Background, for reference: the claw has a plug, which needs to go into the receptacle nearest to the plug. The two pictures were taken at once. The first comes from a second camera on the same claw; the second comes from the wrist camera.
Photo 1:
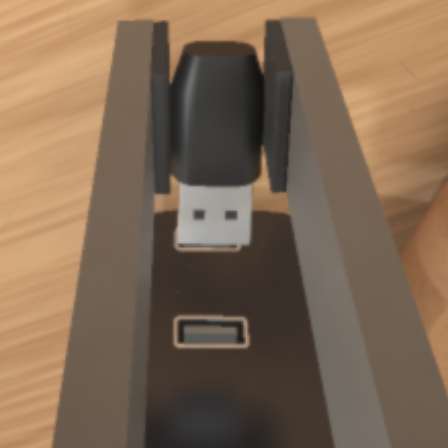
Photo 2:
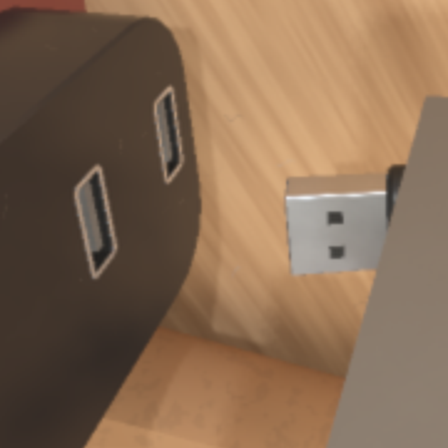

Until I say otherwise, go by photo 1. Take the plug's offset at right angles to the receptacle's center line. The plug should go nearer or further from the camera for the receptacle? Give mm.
Nearer, 1.2 mm.
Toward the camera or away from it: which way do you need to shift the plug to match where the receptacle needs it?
Toward
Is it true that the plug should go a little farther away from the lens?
No
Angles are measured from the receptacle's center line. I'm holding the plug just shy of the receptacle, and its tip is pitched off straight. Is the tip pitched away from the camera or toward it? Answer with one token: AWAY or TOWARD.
TOWARD
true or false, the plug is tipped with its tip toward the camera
true
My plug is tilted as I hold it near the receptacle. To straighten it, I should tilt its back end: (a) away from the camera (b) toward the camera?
b
